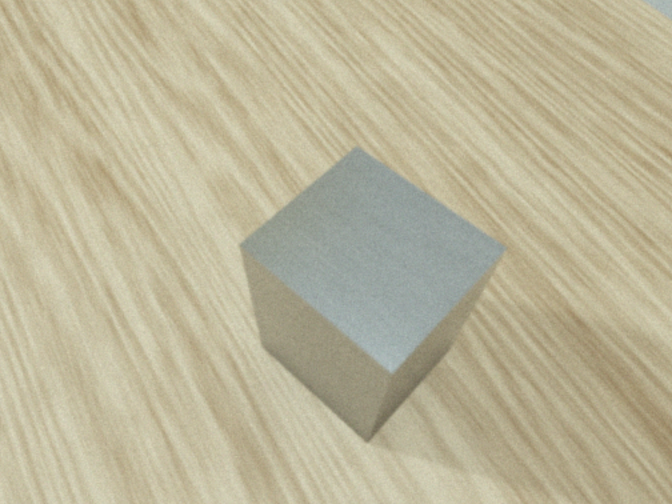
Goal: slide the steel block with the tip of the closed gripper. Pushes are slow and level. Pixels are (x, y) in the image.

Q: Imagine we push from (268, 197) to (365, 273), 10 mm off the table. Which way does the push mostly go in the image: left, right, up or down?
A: right

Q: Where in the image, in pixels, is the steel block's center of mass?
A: (362, 306)

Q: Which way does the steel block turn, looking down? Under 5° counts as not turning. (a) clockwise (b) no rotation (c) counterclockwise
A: a
